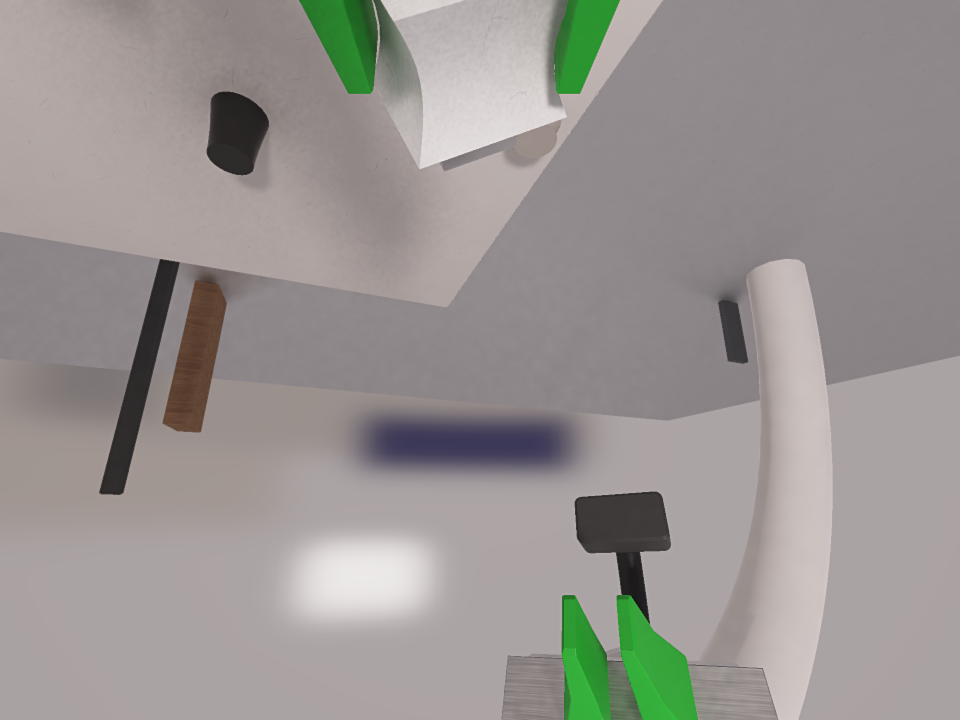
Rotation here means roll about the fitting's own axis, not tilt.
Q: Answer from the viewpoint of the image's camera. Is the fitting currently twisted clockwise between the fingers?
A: no
